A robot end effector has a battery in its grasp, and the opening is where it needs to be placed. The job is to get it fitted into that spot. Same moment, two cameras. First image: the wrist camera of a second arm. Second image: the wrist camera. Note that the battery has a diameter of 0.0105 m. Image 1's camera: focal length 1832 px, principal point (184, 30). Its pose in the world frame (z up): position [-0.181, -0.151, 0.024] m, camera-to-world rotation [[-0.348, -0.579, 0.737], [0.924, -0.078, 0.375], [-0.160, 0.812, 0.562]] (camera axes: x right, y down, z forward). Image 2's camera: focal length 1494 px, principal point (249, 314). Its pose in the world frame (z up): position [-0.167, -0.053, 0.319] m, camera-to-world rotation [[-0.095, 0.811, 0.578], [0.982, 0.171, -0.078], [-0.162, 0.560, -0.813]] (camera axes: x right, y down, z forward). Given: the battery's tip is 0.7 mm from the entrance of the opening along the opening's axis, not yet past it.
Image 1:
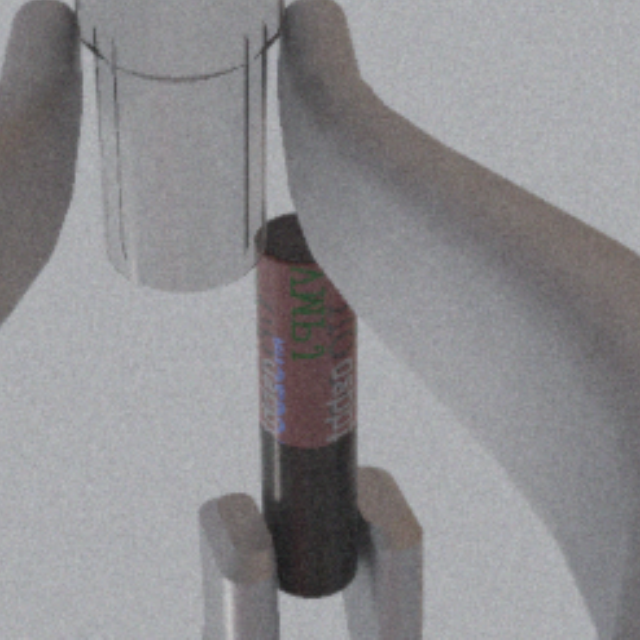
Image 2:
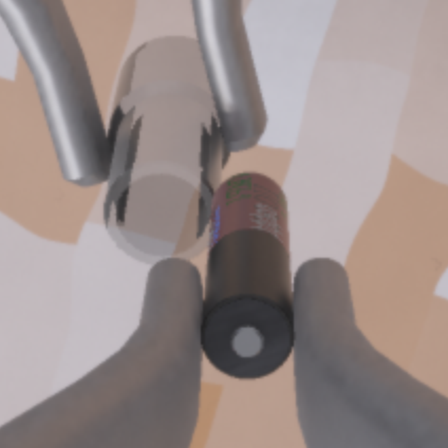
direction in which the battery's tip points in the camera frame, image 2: [0.01, -0.40, 0.92]
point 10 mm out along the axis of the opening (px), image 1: (186, 317)
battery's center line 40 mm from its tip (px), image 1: (310, 540)
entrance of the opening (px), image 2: (161, 215)
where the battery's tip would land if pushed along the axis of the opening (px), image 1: (305, 230)
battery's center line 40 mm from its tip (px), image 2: (247, 324)
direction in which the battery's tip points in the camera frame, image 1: [-0.04, -0.90, -0.44]
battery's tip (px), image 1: (305, 235)
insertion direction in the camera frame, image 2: [0.00, -0.50, 0.87]
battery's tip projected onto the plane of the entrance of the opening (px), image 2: (249, 205)
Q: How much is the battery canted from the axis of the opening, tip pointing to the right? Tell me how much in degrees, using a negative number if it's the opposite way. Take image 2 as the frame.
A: +1
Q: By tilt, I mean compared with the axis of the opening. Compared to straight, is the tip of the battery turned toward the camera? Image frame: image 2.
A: No
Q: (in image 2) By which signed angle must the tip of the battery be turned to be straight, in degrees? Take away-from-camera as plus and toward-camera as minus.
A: -7°
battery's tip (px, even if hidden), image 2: (249, 207)
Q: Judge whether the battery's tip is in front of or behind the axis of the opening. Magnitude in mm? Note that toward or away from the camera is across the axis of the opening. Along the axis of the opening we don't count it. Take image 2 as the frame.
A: in front, 2.4 mm
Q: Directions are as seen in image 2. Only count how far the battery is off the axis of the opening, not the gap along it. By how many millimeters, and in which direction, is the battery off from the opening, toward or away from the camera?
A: 2.4 mm toward the camera
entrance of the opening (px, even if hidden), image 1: (185, 242)
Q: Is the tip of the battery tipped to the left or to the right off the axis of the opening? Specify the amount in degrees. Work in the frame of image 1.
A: left, 2°
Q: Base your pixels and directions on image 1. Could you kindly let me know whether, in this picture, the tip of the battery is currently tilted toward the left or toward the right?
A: The tip is tilted toward the left.
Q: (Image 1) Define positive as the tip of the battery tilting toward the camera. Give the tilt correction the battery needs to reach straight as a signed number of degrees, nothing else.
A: 7
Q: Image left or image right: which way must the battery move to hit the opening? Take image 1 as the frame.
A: Image left
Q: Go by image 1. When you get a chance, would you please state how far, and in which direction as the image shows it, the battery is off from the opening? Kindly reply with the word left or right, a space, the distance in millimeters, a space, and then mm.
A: right 12.2 mm
